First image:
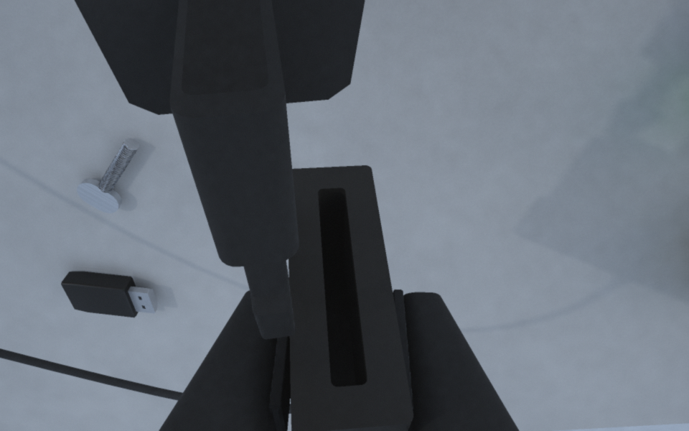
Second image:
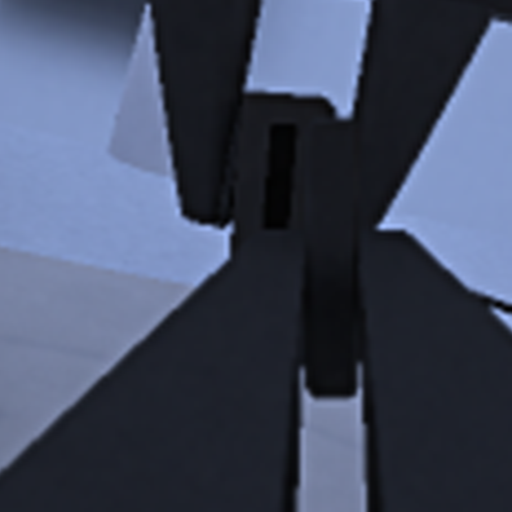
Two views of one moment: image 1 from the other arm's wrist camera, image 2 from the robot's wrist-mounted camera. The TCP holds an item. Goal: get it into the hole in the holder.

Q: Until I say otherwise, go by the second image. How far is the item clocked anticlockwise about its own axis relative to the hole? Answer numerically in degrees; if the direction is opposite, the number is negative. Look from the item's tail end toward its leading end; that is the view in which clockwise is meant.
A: 5

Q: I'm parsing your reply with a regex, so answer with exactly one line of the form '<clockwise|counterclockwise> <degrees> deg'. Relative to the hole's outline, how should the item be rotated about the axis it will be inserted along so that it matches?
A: clockwise 5 deg

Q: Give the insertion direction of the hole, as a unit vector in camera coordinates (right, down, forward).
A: [0.00, 0.09, 1.00]

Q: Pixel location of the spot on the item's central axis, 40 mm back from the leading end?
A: (332, 258)

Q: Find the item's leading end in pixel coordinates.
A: (332, 248)

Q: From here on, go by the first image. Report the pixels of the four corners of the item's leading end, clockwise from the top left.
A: (250, 169), (276, 166), (295, 335), (261, 340)

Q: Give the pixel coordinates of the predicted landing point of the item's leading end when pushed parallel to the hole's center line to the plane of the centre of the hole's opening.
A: (273, 257)

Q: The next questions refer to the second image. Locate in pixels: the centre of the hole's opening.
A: (275, 223)

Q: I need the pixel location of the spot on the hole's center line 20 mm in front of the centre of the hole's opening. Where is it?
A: (269, 224)

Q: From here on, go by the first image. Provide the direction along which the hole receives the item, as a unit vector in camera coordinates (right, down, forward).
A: [-0.02, 0.63, 0.78]

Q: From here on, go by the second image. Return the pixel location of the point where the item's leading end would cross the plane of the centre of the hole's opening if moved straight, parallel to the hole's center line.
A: (332, 247)

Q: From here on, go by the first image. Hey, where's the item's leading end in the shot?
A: (270, 241)

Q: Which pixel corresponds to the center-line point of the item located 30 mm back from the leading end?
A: (242, 76)

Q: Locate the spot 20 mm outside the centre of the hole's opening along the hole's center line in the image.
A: (340, 187)

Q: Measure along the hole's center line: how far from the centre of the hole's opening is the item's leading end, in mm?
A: 5 mm

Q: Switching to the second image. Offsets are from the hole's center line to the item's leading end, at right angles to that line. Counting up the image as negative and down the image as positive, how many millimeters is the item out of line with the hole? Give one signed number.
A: +4 mm

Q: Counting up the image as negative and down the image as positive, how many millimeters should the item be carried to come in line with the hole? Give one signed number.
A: -4 mm

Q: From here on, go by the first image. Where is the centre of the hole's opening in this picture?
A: (339, 272)
